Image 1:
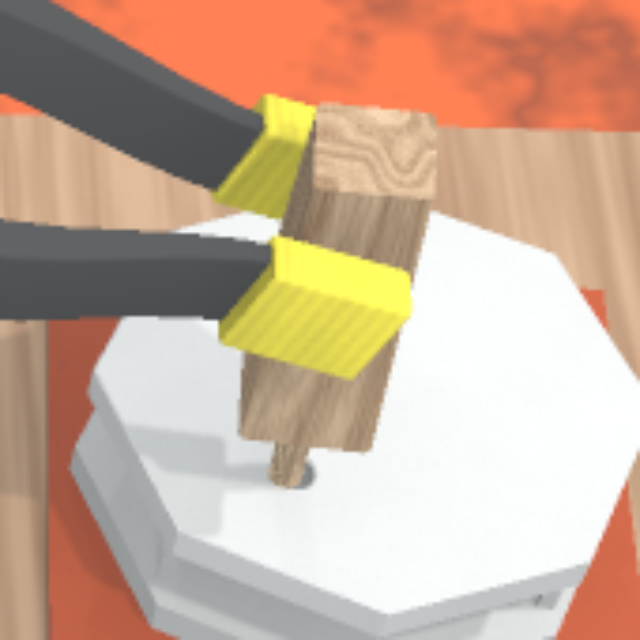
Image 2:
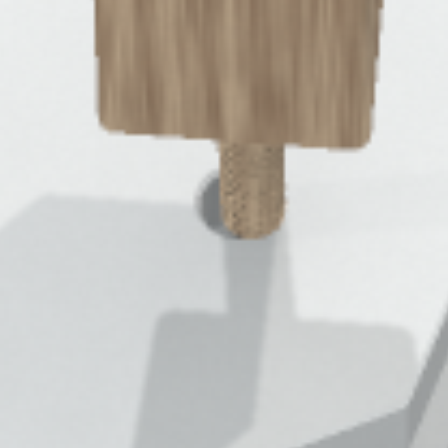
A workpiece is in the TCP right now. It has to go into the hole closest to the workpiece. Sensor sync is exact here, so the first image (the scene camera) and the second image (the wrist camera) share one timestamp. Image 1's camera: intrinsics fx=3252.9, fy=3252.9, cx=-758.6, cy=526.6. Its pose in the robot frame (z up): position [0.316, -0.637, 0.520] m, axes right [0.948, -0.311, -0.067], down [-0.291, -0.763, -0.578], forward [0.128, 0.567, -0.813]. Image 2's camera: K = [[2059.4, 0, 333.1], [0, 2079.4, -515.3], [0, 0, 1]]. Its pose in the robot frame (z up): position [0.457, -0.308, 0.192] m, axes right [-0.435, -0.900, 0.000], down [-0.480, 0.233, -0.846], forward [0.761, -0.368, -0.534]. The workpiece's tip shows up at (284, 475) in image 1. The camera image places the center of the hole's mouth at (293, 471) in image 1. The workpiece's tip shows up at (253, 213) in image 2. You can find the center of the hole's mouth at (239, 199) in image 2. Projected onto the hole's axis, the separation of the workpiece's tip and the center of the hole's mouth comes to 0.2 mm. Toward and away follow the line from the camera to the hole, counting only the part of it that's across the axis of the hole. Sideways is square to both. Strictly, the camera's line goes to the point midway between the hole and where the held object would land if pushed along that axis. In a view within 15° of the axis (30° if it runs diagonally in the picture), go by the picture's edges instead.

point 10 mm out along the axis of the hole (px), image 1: (304, 438)
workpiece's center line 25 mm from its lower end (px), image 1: (308, 391)
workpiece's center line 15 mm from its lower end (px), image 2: (250, 103)
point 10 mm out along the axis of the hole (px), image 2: (237, 125)
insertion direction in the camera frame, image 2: [0.00, 0.85, 0.53]
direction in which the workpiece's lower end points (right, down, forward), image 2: [0.00, 0.83, 0.56]
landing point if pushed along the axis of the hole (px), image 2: (253, 214)
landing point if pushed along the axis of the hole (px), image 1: (284, 476)

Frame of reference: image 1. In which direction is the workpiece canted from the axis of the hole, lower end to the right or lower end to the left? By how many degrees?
right, 1°

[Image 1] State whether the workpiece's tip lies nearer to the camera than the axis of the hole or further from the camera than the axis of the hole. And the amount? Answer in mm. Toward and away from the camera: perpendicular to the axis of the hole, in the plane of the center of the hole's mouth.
nearer, 1.7 mm

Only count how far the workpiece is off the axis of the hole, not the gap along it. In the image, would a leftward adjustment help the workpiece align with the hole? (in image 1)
No

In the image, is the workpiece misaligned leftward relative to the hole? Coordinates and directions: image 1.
Yes

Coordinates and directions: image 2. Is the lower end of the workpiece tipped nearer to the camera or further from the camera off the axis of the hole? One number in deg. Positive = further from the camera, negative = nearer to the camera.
2

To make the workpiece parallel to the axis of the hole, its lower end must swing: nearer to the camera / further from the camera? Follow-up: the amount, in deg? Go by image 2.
nearer, 2°

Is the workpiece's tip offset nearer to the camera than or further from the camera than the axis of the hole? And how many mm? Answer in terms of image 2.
nearer, 1.7 mm

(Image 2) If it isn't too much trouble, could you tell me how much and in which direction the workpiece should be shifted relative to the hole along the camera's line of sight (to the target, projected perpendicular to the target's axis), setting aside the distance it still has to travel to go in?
1.7 mm away from the camera
